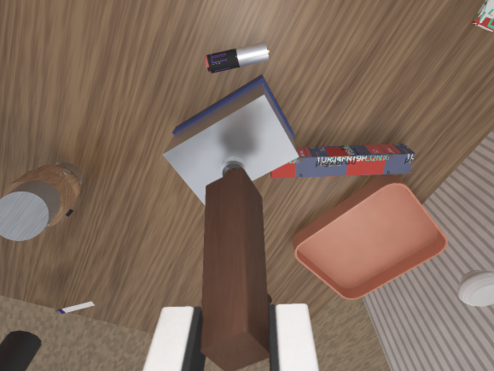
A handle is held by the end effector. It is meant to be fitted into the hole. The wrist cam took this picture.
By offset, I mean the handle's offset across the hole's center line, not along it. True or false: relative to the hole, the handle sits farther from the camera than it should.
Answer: False

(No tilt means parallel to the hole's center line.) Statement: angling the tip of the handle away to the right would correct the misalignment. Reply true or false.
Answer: true
